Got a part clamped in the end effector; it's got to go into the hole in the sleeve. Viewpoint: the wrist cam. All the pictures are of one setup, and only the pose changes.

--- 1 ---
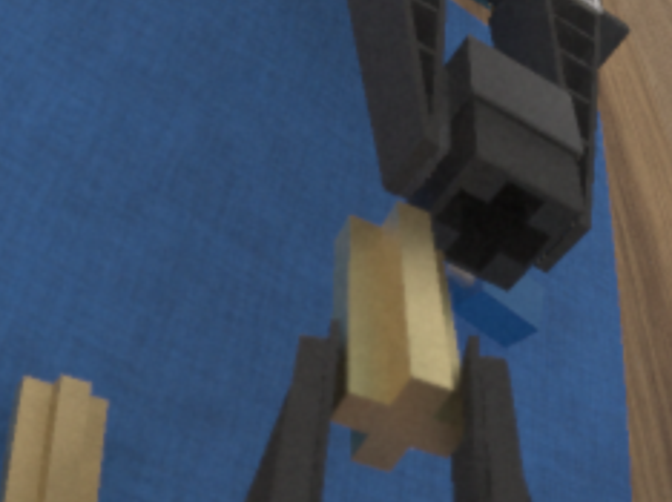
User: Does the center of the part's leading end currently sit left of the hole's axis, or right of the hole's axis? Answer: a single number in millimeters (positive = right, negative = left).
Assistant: -17.3
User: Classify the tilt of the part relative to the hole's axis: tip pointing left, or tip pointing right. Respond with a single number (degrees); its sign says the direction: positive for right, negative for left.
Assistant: -5
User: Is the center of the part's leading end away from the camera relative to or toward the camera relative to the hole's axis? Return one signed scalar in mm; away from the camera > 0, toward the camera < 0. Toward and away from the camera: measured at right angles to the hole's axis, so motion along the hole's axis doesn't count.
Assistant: -2.0
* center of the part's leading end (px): (389, 246)

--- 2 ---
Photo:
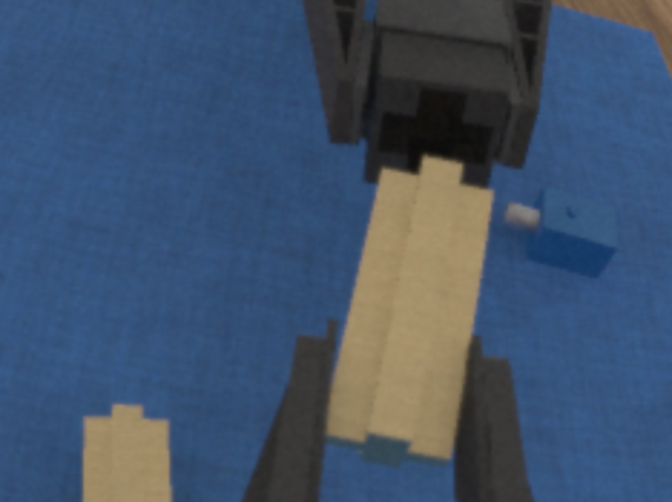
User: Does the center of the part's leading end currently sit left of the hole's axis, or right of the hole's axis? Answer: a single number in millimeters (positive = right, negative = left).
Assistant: -0.2
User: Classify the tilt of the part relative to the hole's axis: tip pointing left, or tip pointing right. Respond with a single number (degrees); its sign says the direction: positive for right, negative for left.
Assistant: 11
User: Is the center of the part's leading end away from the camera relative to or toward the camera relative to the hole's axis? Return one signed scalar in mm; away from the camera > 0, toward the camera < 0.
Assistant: -3.1
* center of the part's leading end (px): (435, 189)

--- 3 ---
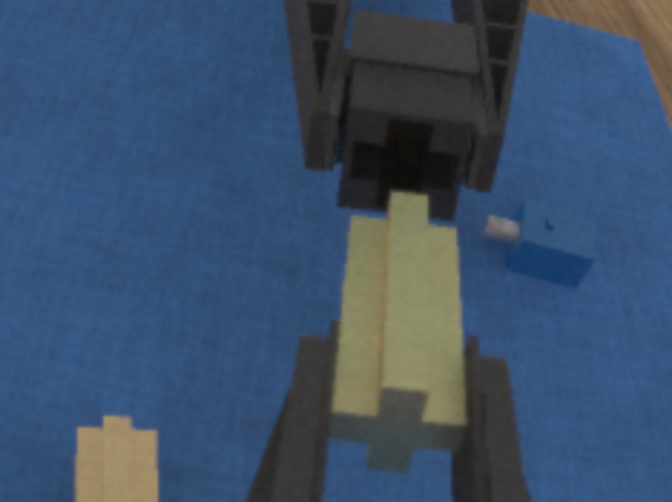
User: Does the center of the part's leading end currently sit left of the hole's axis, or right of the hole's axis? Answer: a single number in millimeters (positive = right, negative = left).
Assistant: 0.0
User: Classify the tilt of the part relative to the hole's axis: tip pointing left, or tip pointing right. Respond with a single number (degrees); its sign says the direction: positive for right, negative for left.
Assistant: 0
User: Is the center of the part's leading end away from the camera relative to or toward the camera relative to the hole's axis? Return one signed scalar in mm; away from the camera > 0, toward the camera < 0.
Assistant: 0.0
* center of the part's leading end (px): (401, 235)
